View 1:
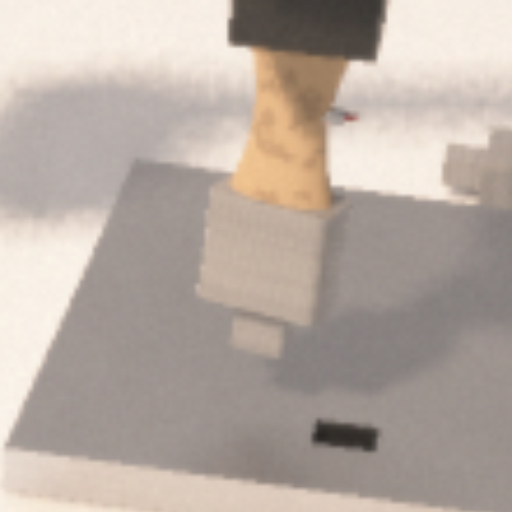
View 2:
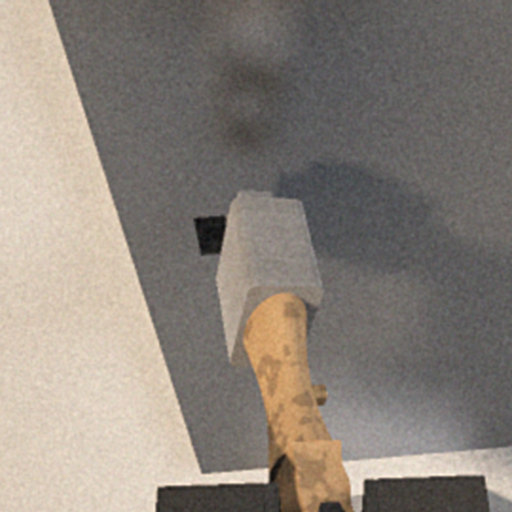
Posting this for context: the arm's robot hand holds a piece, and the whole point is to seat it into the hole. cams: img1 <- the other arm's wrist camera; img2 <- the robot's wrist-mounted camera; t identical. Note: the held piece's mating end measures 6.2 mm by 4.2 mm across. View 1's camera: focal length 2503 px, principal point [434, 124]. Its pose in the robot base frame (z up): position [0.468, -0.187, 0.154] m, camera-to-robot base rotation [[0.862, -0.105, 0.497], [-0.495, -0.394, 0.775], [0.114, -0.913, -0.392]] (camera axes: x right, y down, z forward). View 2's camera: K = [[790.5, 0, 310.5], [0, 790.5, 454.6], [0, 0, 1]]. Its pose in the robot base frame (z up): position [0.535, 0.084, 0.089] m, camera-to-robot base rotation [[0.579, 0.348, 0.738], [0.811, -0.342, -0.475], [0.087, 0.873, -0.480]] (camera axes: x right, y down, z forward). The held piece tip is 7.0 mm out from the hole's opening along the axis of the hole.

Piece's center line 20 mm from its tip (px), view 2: [275, 334]
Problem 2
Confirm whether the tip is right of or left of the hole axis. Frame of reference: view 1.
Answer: Left
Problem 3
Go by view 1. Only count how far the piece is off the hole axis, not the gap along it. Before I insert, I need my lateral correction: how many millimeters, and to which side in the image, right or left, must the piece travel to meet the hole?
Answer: 10.9 mm, right
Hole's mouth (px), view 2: [216, 235]
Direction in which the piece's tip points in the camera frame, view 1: [-0.14, 0.94, 0.31]
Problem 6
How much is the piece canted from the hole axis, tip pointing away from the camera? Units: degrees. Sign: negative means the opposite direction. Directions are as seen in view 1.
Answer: -5.2
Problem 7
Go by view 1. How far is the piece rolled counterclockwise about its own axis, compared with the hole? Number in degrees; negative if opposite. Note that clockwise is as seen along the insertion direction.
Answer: -15.3
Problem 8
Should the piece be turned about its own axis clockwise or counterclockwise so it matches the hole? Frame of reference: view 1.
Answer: Counterclockwise
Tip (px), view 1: [261, 346]
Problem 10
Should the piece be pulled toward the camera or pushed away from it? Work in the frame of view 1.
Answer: pulled
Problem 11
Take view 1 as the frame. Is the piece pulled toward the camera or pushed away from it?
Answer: pushed
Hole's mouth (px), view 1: [345, 435]
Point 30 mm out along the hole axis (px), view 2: [223, 412]
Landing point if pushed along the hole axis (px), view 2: [248, 170]
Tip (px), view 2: [250, 208]
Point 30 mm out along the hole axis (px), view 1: [372, 203]
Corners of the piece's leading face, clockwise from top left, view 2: [238, 189], [271, 191], [262, 227], [230, 225]
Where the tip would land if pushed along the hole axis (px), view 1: [256, 398]
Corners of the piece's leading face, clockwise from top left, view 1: [230, 346], [244, 334], [292, 347], [278, 359]
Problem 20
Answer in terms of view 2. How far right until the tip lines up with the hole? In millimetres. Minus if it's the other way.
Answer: -4.8
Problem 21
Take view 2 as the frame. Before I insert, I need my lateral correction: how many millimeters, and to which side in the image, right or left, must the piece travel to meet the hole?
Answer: 4.8 mm, left
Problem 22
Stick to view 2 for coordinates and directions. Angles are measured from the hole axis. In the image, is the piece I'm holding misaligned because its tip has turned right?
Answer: No
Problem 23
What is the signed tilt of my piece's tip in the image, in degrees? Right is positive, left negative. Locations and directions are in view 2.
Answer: -5.4°
